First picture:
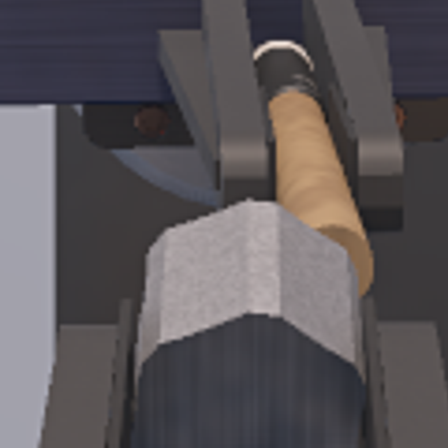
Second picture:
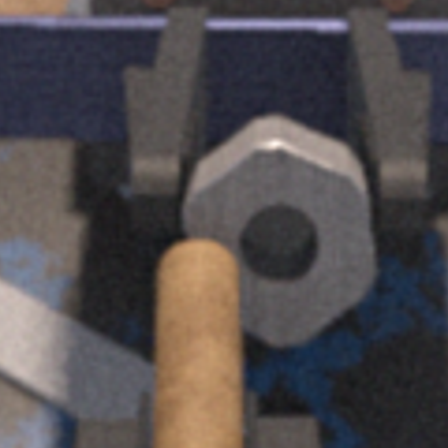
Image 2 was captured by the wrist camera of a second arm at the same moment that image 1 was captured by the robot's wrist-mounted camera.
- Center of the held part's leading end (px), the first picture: (247, 296)
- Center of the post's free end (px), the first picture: (332, 267)
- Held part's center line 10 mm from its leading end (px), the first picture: (247, 377)
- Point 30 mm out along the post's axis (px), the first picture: (365, 388)
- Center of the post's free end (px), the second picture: (198, 275)
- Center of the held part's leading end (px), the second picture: (279, 244)
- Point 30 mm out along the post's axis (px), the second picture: (199, 108)
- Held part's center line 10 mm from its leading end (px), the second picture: (279, 221)
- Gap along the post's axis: 5.7 mm
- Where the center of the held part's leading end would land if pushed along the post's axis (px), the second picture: (281, 280)
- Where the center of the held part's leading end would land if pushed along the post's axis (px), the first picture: (245, 276)
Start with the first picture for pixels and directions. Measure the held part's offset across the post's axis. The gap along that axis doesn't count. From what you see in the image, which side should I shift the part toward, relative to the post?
The right
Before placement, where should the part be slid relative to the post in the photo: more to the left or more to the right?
It should be slid more to the right.
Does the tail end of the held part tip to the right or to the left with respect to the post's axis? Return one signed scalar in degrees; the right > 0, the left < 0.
-6
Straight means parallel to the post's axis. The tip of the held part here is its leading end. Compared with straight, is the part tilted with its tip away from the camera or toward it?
It's tilted with its tip toward the camera.
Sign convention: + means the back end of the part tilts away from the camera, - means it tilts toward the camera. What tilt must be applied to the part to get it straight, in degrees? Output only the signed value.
-19
